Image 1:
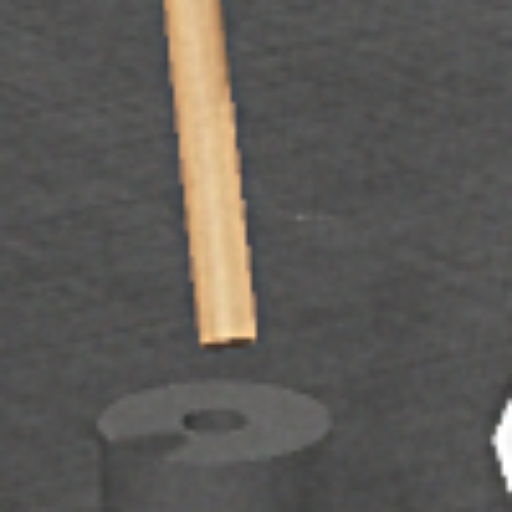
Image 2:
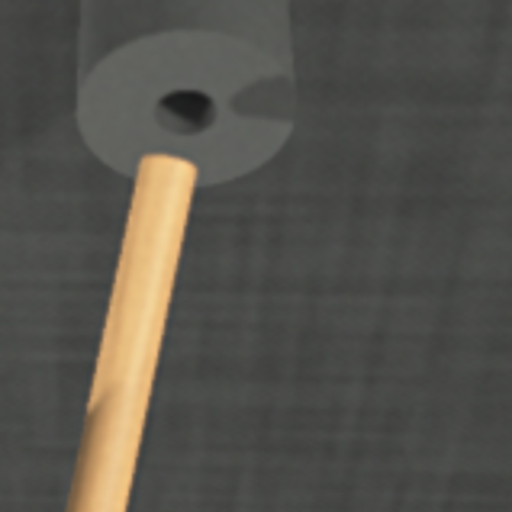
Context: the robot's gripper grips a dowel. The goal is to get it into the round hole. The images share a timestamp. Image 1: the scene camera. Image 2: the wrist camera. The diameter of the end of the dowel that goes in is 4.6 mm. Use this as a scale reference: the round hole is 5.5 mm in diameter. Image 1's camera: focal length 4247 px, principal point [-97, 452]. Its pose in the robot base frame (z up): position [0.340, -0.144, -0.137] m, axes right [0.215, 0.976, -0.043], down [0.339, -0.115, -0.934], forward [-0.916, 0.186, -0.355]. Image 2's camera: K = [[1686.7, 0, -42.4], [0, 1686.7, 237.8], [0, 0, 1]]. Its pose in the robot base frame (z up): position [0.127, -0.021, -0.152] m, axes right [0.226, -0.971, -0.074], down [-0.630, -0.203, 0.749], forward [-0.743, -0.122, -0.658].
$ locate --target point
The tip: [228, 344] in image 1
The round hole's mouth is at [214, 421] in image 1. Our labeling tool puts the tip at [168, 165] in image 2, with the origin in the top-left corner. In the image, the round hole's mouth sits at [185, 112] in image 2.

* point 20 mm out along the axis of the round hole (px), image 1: [210, 184]
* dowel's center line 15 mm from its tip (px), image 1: [209, 162]
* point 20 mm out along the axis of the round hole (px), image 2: [189, 291]
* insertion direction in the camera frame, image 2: [0.07, -0.75, 0.66]
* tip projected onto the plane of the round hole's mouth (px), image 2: [168, 112]
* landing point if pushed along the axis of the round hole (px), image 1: [229, 417]
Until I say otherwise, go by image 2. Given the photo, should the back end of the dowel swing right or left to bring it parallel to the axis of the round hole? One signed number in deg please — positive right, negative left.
+12.2
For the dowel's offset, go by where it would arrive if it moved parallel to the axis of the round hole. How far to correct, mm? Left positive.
-1.5 mm
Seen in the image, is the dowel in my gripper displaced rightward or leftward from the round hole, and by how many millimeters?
Leftward, 1.5 mm
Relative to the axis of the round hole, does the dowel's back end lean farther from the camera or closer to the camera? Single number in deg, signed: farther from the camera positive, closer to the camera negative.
+27.2
